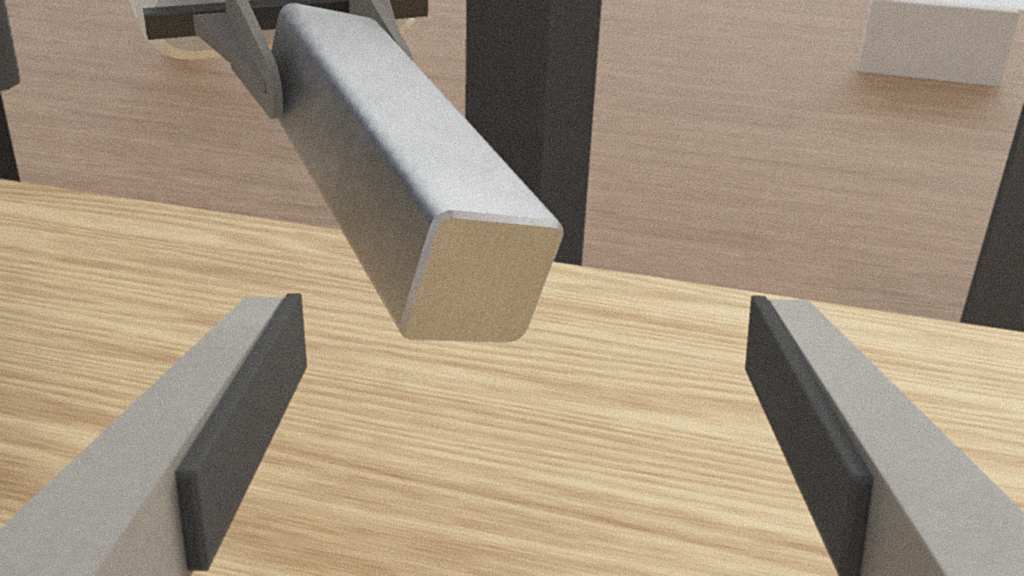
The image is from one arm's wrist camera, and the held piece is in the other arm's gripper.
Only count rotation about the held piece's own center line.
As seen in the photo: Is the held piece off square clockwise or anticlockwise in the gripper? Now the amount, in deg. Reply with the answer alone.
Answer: 15° clockwise
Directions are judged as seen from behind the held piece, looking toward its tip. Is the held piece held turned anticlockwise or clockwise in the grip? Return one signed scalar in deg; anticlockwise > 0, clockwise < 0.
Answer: 15
